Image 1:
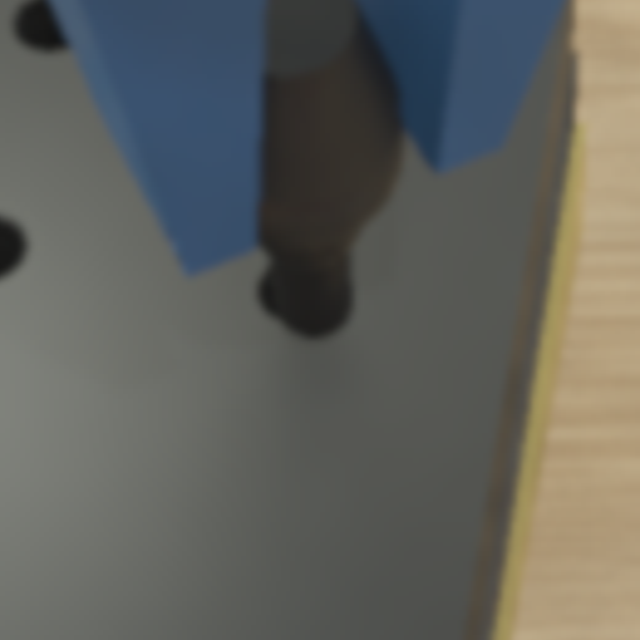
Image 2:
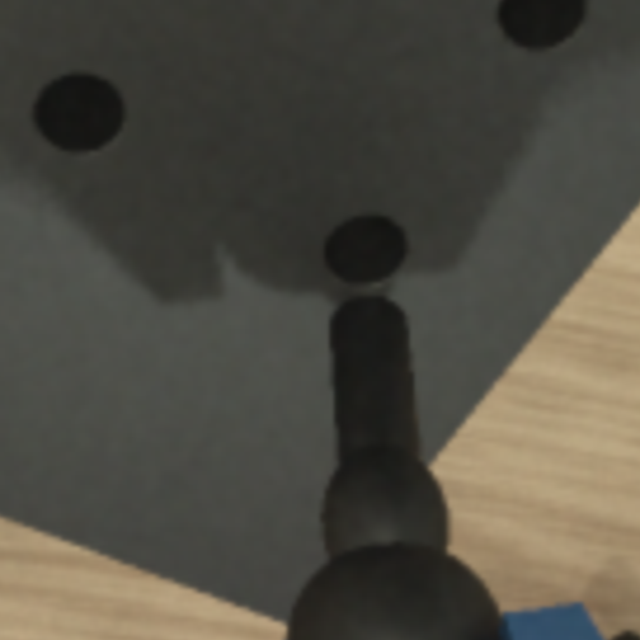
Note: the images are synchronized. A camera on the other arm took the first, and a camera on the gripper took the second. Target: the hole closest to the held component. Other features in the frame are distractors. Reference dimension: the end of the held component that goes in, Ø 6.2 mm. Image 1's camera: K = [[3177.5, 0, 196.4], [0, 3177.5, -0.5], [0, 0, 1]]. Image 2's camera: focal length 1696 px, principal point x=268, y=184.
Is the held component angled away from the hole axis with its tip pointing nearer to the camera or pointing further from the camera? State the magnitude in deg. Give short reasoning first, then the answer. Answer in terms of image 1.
If it were straight, the held component would be seen about 35° from end-on
It's seen about 22° from end-on
Its rear end leans 35 - 22 = 13° nearer to the camera, so its tip points further from the camera
=> 13° further
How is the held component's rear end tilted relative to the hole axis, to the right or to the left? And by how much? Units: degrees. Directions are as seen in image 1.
1° left
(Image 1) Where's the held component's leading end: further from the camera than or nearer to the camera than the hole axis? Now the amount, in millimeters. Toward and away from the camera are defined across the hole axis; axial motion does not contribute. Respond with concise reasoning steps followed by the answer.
Image 1: tip at x=314, y=303, hole at x=300, y=288
Image 2: tip at x=367, y=321, hole at x=366, y=252
Let g be the gap along the axis, d the offset away from image 1's camera, and s the offset to the right in image 1
s ≈ 1.0 mm
In image 1 it looks -1.2 mm out along the axis: 0.58 g + 0.82 d = -1.2
In image 2 it looks 5.3 mm out along the axis: 0.56 g - 0.68 d + 0.47 s = 5.3
Solving: g = 3.7 mm, d = -4.1 mm
=> 4.1 mm nearer
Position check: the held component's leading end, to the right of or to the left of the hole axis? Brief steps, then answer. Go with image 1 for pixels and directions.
Tip at x=314, y=303, hole at x=300, y=288
Gap along the axis ≈ 3.6 mm
Pushed straight in, it lands at x=315, y=329
Its miss has a component of 12.9 px to the right
Scale that way ≈ 12.6 px/mm
Offset = 12.9 / 12.6 = 1.0 mm
=> Right
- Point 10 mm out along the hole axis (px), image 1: x=296, y=214
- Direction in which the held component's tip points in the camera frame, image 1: [0.07, 0.46, 0.89]
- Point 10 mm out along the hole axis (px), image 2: x=387, y=324
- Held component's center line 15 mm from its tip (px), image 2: x=380, y=471
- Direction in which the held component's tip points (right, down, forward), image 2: [-0.02, -0.68, 0.74]
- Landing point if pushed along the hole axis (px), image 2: x=360, y=295
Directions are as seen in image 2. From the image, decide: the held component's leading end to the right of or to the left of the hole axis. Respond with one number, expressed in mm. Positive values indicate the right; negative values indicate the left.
-1.4
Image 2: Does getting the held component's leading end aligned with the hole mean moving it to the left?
No
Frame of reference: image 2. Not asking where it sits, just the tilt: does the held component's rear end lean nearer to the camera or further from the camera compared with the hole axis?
Further
